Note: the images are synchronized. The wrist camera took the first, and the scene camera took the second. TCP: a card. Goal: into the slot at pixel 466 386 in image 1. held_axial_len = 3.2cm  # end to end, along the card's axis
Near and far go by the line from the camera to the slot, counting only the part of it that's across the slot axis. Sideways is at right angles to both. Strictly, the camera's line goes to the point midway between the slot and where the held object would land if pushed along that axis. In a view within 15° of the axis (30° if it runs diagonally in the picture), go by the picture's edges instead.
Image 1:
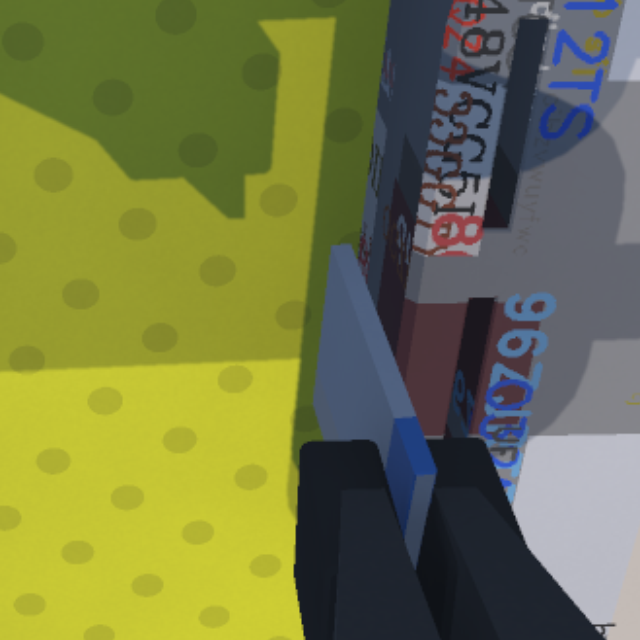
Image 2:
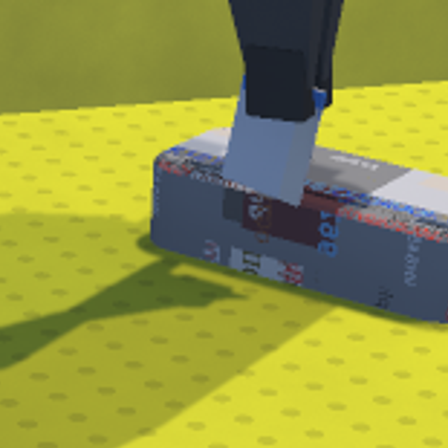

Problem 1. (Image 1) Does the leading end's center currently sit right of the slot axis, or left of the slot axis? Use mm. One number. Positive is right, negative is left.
-12.3
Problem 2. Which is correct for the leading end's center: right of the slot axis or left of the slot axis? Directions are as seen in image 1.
left
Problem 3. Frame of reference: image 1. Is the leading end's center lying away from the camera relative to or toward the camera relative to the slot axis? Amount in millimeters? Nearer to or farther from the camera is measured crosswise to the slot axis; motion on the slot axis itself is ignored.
17.8 mm toward
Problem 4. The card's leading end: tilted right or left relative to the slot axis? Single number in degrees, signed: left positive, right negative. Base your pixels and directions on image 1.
+1
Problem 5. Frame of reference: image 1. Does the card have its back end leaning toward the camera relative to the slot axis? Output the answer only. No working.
no
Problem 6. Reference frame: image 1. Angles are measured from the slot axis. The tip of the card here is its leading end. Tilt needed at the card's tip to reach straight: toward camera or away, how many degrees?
Away, 9°
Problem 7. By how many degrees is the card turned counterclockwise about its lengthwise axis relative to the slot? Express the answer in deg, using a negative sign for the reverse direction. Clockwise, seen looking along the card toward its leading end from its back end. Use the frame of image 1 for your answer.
+2
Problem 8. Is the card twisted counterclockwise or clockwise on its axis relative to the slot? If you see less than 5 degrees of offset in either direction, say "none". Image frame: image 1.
none
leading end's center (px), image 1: (330, 326)
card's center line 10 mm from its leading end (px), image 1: (352, 390)
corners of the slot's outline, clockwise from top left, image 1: (469, 299), (495, 299), (463, 465), (439, 466)
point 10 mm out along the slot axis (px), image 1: (489, 440)
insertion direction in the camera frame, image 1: [-0.07, -0.53, 0.85]
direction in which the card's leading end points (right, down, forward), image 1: [-0.14, -0.63, 0.76]
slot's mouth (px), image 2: (327, 196)
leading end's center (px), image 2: (260, 191)
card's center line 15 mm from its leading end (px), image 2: (272, 138)
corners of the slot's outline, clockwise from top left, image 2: (286, 187), (291, 185), (369, 205), (364, 207)
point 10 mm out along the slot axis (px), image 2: (330, 161)
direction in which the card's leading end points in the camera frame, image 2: [-0.22, 0.83, 0.51]
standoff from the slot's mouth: 3.6 mm
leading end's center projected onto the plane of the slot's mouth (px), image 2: (259, 203)
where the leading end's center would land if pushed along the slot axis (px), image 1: (324, 307)
